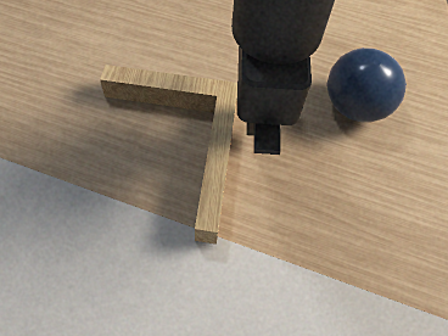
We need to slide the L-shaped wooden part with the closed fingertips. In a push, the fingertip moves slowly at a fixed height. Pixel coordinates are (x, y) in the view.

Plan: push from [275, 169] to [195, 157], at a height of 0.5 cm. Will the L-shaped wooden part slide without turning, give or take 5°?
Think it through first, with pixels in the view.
In the view, it goes mostly left.
The center of mass is at [191, 125].
The push's line passes below the center of mass.
Pushing left, below the center of mass, turns it clockwise.
Answer: No
